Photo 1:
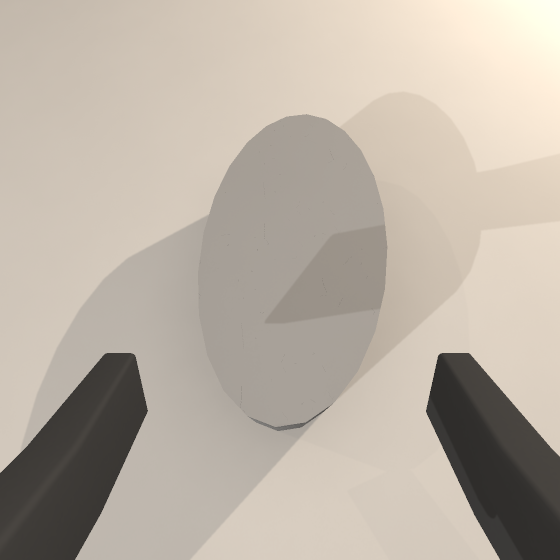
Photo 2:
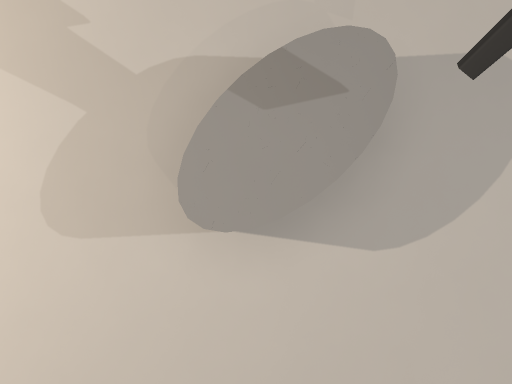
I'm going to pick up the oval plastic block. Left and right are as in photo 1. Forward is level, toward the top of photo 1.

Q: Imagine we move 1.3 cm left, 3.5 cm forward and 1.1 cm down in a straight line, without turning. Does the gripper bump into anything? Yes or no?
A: No
